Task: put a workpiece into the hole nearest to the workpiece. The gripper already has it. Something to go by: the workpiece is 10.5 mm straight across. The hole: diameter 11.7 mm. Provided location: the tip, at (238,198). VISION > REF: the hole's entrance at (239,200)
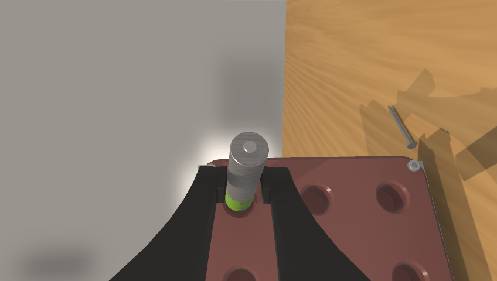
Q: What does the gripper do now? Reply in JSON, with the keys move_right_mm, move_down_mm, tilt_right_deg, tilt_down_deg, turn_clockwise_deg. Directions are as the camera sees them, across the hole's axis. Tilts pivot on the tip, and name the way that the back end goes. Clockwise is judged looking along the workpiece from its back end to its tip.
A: {"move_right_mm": 0.3, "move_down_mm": 0.3, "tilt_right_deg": -4, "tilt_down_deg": 4, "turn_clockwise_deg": 0}

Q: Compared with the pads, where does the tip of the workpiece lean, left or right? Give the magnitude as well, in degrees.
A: Left, 4.3 degrees

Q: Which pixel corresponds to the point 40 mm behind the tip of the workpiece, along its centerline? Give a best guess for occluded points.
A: (248,154)

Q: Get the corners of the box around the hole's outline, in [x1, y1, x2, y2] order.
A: [224, 185, 254, 215]

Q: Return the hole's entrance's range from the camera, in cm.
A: 12.8 cm

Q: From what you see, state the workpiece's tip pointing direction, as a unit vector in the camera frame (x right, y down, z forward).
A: [-0.10, 0.47, 0.88]

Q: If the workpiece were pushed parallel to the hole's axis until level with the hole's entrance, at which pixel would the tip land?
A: (238,199)
